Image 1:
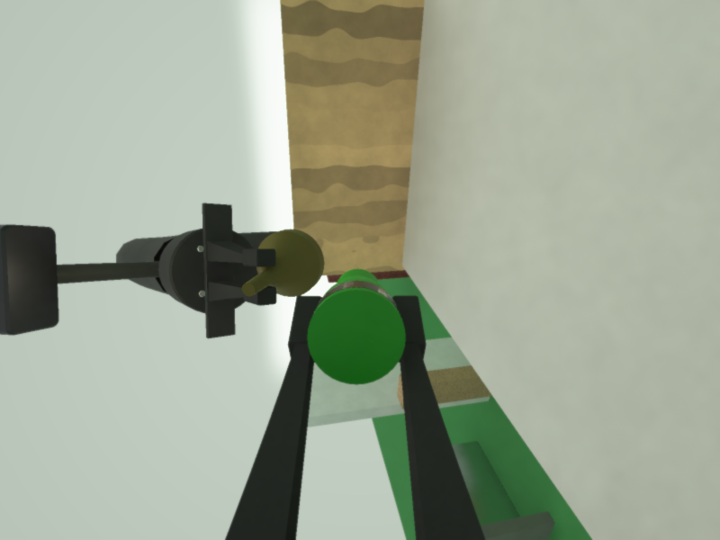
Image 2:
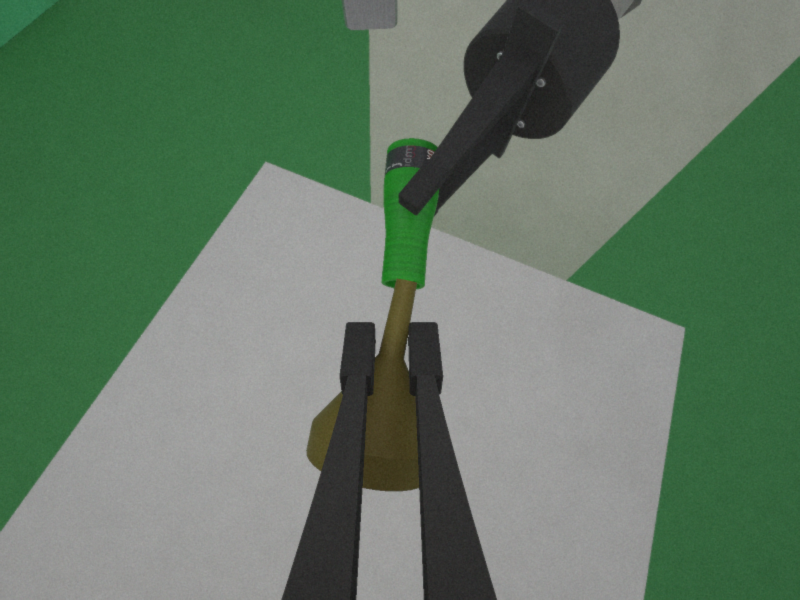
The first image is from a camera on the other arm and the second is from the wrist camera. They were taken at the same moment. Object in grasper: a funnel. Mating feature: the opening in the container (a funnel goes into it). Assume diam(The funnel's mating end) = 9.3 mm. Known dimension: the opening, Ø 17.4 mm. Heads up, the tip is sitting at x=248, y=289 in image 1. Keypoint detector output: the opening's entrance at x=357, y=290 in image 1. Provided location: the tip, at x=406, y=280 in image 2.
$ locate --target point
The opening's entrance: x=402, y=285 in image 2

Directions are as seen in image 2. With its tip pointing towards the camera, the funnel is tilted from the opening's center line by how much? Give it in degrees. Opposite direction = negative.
11
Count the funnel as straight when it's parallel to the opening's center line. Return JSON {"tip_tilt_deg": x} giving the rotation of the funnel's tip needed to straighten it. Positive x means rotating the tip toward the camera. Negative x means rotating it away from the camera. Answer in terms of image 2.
{"tip_tilt_deg": -11}
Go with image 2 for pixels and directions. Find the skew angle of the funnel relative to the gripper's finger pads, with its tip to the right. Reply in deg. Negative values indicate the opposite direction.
12
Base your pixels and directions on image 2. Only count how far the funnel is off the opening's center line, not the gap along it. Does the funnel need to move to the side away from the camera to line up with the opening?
Yes
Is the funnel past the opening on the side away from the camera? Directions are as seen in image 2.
No
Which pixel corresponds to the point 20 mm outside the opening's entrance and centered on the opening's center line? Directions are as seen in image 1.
x=358, y=283
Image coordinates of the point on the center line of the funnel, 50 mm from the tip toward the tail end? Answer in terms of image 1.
x=284, y=266
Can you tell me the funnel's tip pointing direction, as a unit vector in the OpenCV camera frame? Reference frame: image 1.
[-0.19, 0.25, -0.95]
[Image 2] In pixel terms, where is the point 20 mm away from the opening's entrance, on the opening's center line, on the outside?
x=399, y=324
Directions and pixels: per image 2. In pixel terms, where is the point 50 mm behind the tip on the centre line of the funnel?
x=378, y=419
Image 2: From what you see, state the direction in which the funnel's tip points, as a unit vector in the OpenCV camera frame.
[0.20, -0.98, 0.00]
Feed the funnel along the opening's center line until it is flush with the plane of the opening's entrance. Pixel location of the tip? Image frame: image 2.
x=409, y=248
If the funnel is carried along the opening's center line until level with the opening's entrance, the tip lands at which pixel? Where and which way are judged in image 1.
x=241, y=294
